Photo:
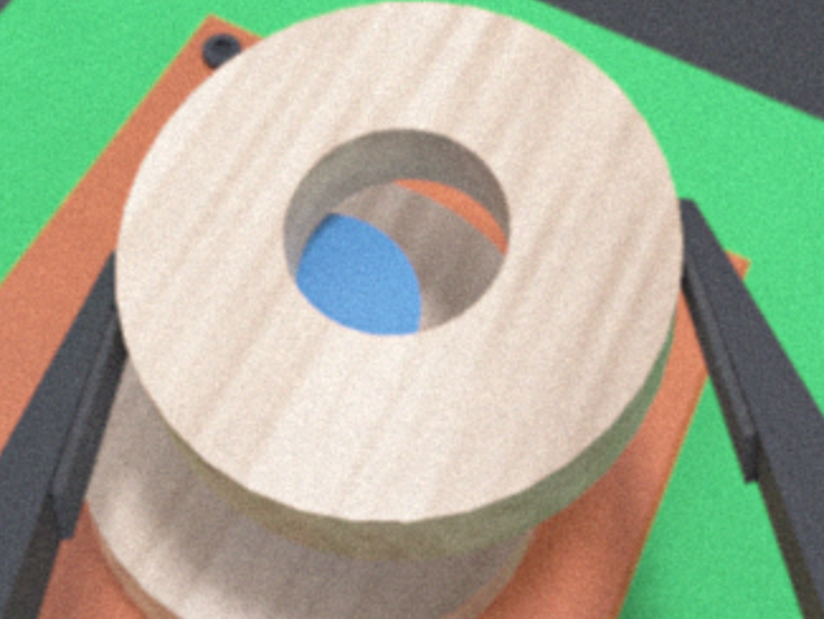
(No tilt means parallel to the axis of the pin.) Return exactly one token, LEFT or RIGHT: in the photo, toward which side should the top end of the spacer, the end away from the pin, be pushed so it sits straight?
RIGHT

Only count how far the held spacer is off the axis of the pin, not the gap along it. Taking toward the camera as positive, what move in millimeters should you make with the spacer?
0.9 mm

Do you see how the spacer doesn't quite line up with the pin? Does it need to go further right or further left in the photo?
It needs to go further left.
